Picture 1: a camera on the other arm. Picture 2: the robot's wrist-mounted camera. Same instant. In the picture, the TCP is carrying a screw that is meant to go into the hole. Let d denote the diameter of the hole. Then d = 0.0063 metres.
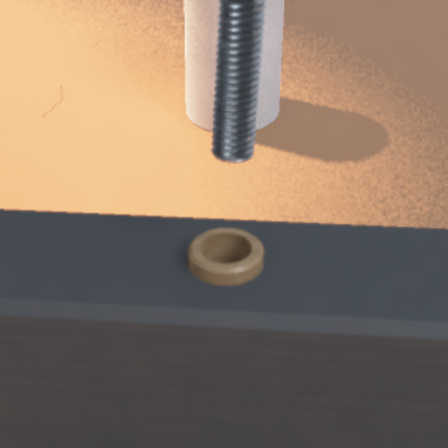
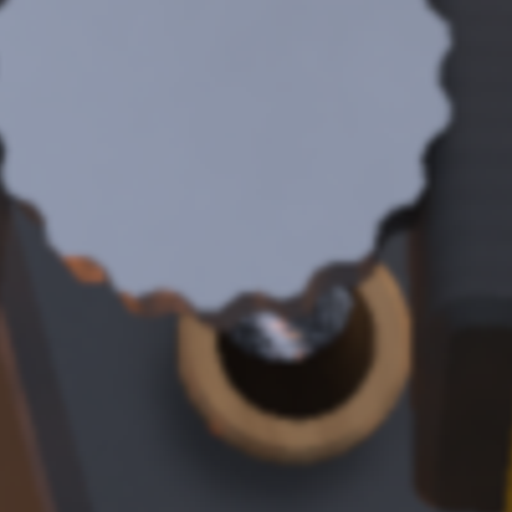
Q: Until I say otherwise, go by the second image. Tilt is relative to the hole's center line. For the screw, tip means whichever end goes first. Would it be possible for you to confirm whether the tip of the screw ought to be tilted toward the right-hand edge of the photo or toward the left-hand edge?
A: It ought to be tilted toward the left-hand edge.

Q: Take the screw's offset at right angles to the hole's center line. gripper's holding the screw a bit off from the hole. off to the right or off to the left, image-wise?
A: to the left

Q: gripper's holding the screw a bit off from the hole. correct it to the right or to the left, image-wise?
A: to the right
